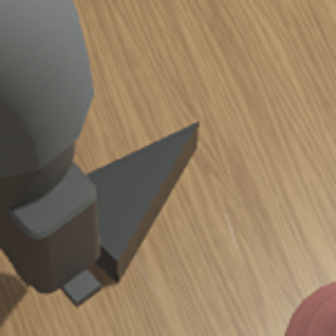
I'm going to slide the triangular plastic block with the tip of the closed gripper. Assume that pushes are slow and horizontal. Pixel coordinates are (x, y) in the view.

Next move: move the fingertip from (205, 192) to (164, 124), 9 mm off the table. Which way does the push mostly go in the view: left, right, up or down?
up

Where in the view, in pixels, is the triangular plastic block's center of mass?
(121, 203)

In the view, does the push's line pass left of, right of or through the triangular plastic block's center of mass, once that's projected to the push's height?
Right of it

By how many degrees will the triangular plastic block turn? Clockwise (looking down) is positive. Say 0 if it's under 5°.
-30
